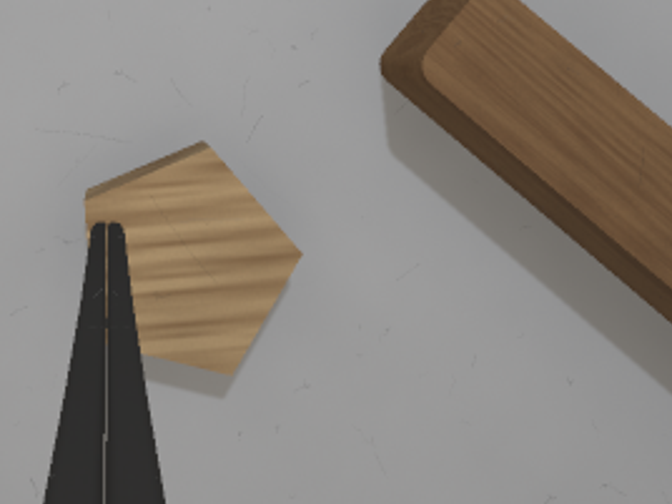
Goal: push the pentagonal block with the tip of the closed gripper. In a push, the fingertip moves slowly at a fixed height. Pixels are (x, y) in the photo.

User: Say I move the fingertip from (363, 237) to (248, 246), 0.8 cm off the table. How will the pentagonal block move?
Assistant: It slides along with almost no turn.
